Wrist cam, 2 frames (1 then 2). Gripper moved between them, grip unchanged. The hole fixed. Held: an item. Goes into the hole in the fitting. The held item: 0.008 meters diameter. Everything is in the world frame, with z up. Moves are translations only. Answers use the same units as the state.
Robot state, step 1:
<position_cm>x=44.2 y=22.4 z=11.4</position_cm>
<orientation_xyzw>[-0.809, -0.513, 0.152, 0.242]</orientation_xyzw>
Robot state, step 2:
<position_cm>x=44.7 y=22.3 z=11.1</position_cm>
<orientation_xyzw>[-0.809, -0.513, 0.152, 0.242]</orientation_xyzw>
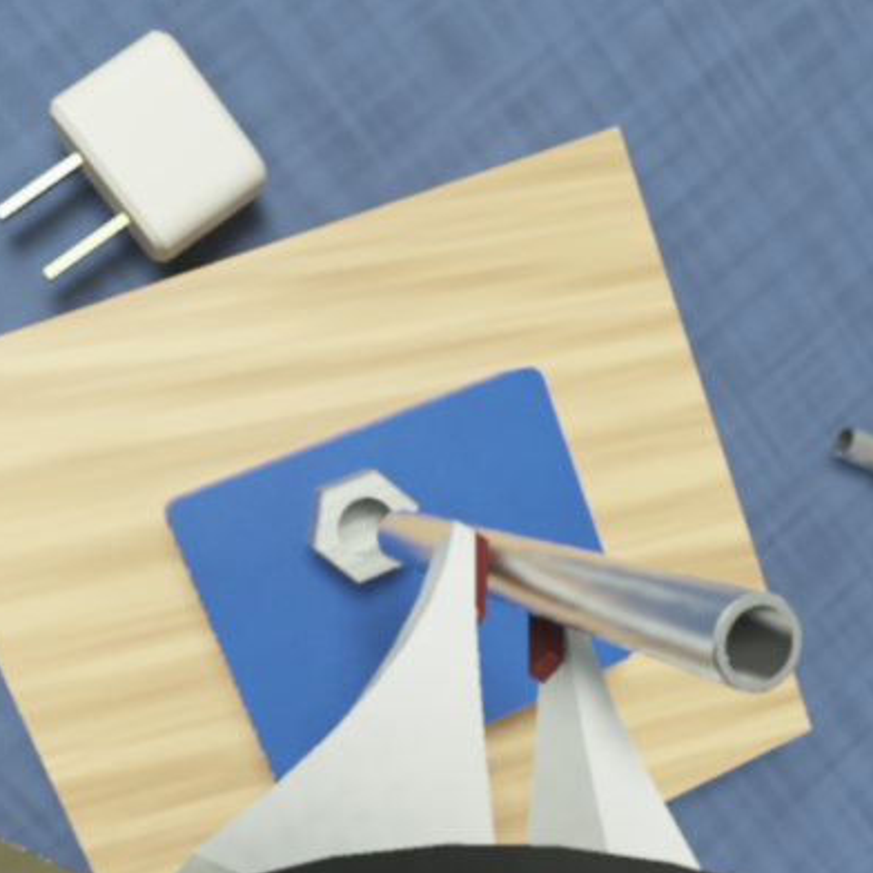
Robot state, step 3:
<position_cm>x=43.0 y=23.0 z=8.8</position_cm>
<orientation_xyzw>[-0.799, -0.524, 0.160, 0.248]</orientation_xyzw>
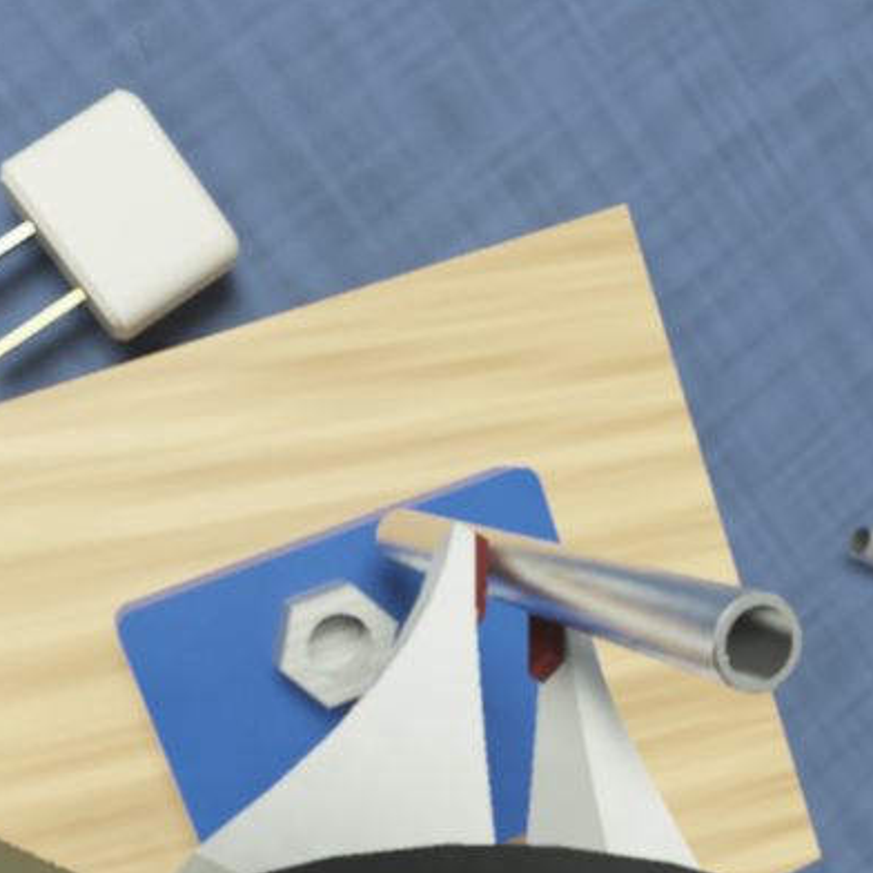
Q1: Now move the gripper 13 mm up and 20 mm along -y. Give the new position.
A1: x=43.0 y=21.0 z=10.1
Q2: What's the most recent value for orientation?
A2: [-0.799, -0.524, 0.160, 0.248]
